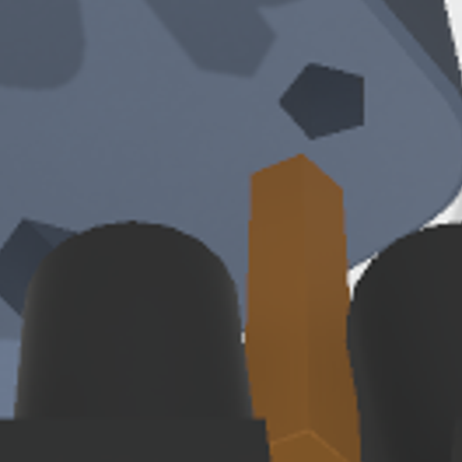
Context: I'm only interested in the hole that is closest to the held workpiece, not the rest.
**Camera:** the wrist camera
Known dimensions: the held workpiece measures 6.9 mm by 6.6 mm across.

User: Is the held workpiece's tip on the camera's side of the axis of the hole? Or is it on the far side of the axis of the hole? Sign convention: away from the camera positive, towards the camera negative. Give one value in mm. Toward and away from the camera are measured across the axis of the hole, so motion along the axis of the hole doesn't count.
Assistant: 2
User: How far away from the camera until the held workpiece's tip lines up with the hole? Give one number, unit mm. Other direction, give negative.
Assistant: -2
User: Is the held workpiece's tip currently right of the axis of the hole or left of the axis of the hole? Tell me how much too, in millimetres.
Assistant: Left, 3 mm
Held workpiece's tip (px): [294, 192]
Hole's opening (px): [324, 101]
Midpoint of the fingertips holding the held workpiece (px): [288, 337]
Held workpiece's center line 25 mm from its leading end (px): [297, 425]
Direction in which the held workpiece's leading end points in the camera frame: [0.11, -0.40, 0.91]
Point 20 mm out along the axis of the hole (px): [332, 247]
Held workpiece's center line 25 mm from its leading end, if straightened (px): [297, 425]
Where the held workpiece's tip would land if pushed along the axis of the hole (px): [293, 122]
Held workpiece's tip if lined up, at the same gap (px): [328, 170]
